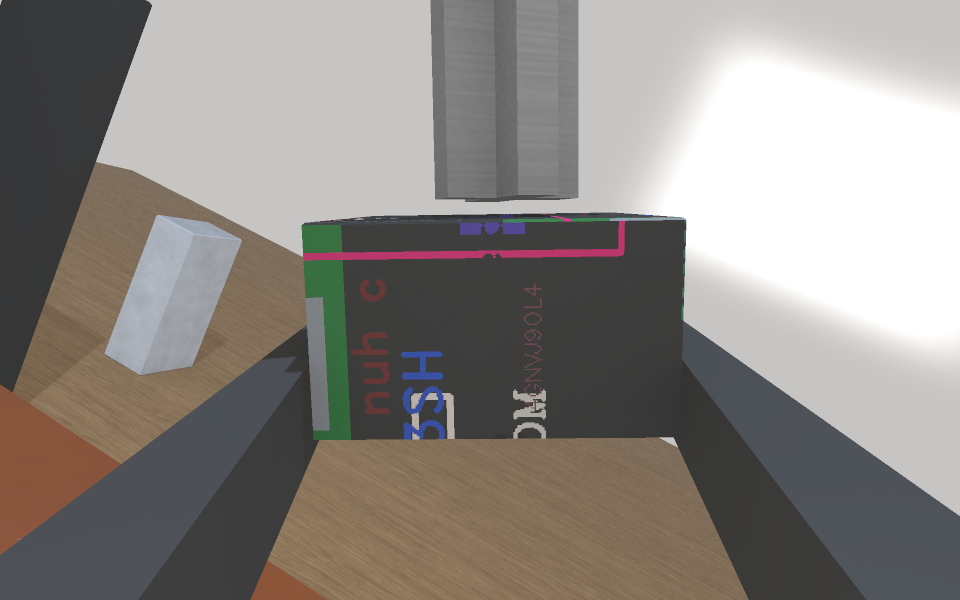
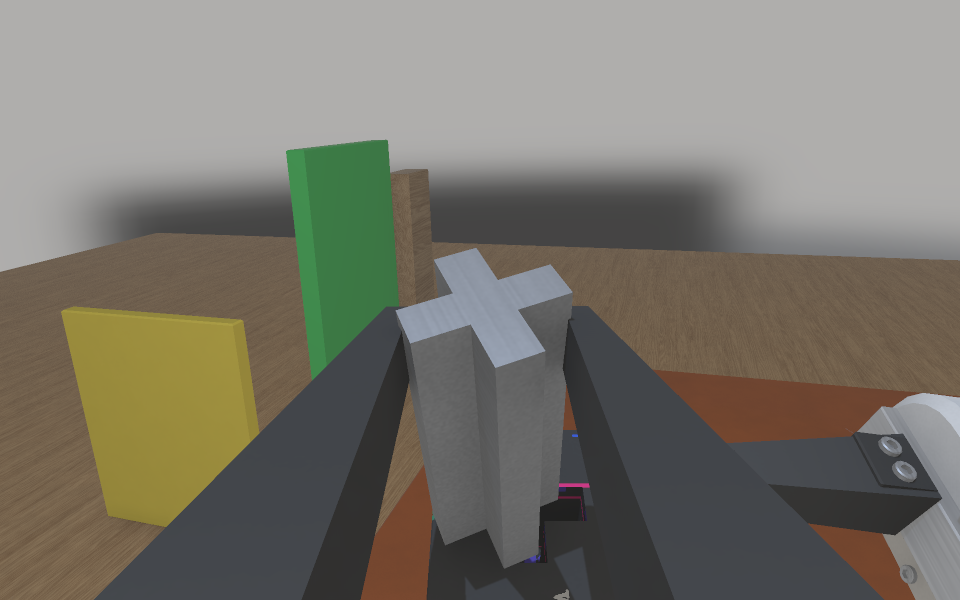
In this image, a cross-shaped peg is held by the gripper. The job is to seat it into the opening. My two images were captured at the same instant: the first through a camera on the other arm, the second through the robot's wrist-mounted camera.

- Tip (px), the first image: (507, 198)
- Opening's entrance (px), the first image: (522, 215)
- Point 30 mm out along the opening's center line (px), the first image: (521, 31)
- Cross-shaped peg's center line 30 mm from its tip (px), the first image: (505, 25)
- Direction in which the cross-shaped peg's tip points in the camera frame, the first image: [0.02, 0.99, 0.11]
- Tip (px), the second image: (495, 506)
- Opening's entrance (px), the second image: (524, 503)
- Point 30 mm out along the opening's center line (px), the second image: (530, 416)
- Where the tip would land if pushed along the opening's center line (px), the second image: (495, 514)
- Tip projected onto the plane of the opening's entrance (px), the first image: (507, 215)
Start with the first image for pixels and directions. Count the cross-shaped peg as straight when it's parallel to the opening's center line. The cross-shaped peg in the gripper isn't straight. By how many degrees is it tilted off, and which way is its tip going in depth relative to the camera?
2.1°, tip toward the camera
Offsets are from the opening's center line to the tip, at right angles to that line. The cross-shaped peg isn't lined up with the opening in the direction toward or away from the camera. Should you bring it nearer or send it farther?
Nearer
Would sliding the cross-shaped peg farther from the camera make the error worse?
Yes
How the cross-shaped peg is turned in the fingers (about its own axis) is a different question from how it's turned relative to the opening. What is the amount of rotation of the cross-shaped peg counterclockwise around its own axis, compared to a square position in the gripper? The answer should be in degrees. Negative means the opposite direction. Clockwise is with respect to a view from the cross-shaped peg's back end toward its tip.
22.4
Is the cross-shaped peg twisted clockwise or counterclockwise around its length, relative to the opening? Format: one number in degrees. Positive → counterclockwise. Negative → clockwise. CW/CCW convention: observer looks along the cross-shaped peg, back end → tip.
22.4
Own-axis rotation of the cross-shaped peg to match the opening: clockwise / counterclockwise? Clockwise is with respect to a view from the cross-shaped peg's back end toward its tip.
Clockwise
